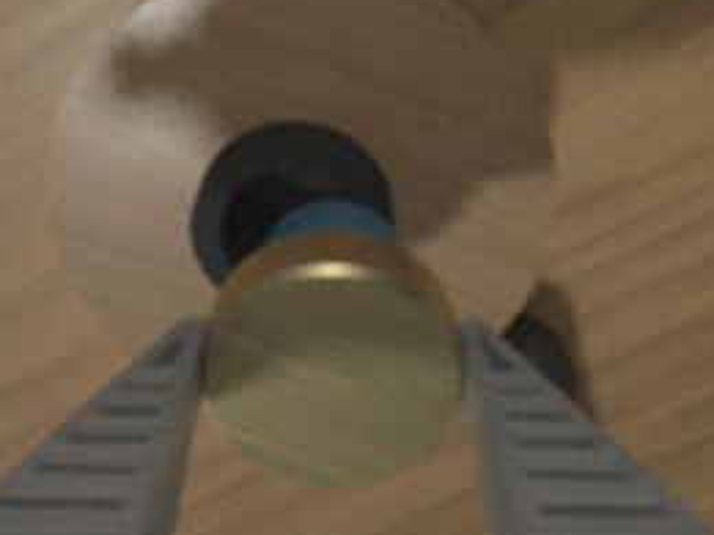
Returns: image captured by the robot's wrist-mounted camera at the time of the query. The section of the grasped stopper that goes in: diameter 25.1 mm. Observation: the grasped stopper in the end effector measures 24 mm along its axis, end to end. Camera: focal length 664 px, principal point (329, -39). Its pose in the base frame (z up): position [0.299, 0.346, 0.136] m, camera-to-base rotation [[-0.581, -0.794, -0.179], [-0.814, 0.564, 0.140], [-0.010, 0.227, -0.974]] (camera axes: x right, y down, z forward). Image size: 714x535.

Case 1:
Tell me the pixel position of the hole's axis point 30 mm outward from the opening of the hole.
(277, 377)
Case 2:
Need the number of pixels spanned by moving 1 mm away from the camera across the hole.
5.0
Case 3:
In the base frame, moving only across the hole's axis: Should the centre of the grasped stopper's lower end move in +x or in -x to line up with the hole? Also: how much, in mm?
4.6 mm +x
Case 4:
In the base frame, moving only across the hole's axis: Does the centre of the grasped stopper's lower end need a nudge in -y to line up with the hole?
no
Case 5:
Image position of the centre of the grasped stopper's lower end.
(333, 264)
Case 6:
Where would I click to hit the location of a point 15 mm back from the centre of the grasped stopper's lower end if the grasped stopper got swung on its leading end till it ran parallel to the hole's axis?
(332, 334)
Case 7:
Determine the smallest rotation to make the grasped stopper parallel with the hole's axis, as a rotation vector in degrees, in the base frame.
[0, 0, 0]
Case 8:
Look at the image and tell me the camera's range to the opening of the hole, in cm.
12.6 cm
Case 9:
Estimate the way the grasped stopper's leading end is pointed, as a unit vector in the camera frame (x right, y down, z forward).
[0.01, -0.23, 0.97]
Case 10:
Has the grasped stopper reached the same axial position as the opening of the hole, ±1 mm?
no
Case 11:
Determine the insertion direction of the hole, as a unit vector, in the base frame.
[0.00, 0.00, -1.00]
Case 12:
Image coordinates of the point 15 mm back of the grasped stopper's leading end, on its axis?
(332, 334)
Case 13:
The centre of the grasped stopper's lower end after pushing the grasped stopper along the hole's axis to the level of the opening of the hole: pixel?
(333, 236)
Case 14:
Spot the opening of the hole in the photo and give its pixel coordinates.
(292, 233)
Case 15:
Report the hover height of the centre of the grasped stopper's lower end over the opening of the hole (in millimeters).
7.1
